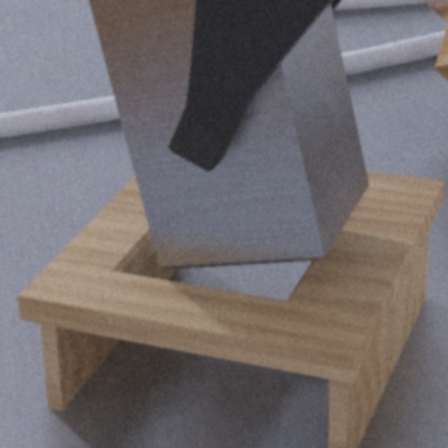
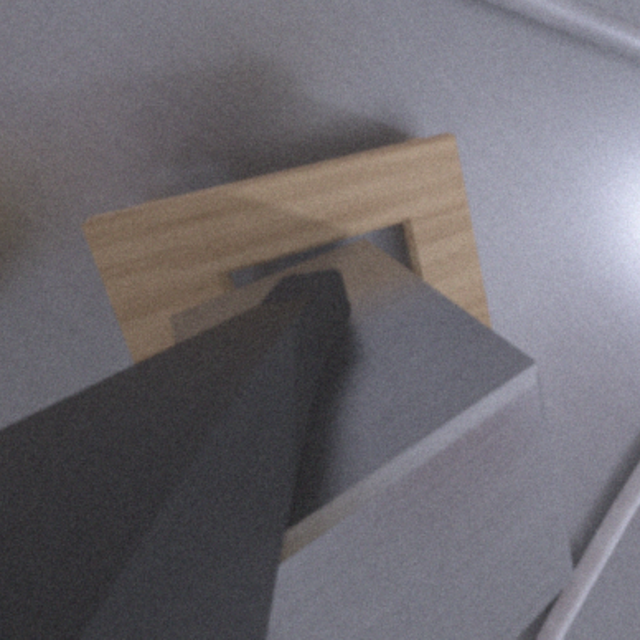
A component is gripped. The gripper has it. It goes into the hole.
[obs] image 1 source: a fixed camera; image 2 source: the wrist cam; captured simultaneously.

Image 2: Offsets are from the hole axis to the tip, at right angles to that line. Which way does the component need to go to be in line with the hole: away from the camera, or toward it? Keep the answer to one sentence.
It needs to go toward the camera.
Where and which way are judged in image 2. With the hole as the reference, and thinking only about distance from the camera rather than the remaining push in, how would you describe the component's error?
Further from the camera than the target
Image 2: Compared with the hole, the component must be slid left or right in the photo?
Right
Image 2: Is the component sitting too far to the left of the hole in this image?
Yes
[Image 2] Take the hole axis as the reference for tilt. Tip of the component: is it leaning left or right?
Left.
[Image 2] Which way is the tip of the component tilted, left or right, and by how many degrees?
Left, 13.0 degrees
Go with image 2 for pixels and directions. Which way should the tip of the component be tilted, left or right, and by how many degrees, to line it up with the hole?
Right, 13.0 degrees
